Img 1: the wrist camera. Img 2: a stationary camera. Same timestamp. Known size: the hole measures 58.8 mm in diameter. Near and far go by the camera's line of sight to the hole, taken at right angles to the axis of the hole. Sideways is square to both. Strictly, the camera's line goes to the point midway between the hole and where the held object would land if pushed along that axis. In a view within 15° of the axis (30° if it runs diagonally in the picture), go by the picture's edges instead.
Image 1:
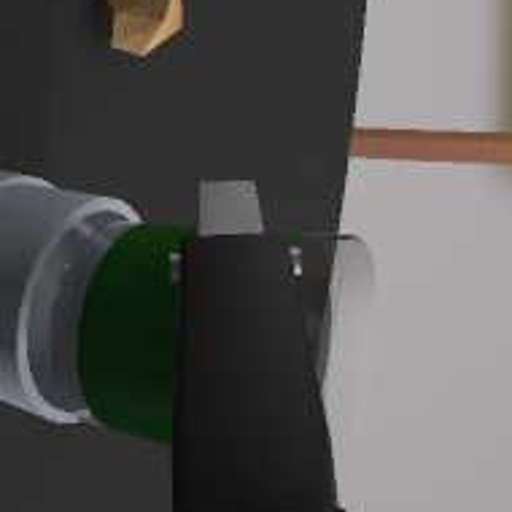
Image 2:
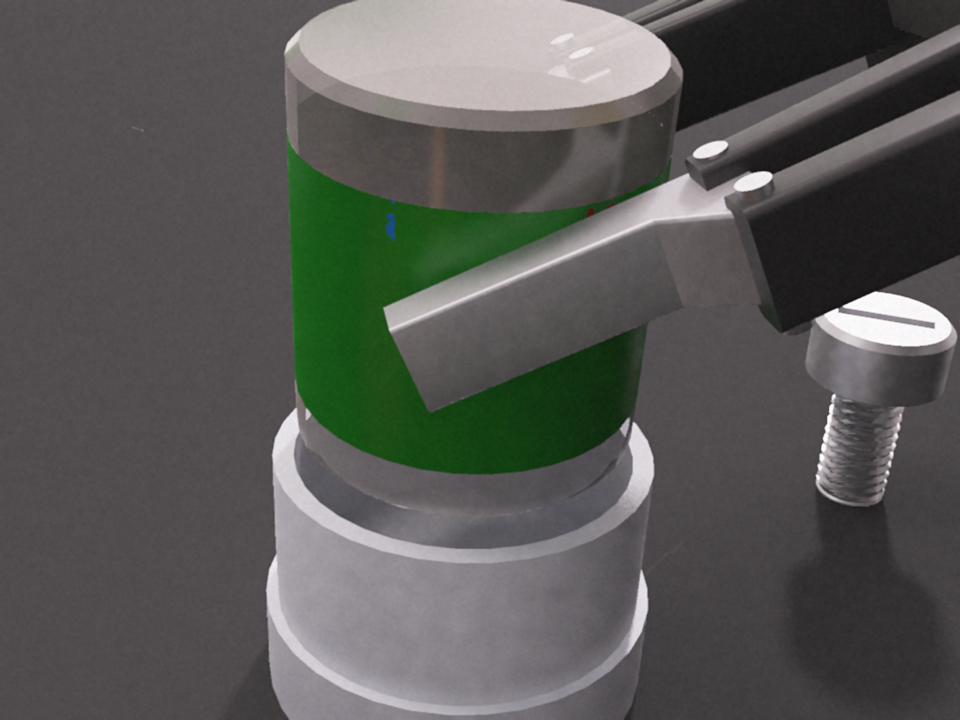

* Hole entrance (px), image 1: [95, 313]
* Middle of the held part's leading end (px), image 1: [111, 322]
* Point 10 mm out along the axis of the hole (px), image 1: [126, 321]
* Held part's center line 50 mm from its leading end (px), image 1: [288, 349]
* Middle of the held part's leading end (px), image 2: [464, 418]
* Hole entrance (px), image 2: [464, 448]
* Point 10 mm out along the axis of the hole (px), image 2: [466, 398]
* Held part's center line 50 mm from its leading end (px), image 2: [479, 148]
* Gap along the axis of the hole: 4.9 mm
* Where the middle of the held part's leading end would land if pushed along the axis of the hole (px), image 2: [463, 442]
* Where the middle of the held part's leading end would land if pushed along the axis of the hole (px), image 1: [96, 318]
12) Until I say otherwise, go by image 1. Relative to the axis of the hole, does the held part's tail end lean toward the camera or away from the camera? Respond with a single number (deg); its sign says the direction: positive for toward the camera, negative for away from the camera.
3
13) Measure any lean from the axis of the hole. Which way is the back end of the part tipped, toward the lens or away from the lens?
Toward the lens
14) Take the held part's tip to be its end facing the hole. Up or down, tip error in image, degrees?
Down 3°
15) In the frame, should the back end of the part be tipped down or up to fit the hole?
down
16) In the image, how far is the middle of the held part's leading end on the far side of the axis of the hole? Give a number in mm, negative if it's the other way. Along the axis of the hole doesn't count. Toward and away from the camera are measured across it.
1.3
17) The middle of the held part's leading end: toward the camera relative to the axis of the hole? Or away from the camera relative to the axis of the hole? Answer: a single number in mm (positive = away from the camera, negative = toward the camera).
1.3
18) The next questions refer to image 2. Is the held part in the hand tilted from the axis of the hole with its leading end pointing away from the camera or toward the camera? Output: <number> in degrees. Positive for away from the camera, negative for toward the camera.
5
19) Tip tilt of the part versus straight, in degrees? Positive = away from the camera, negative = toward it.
+5°
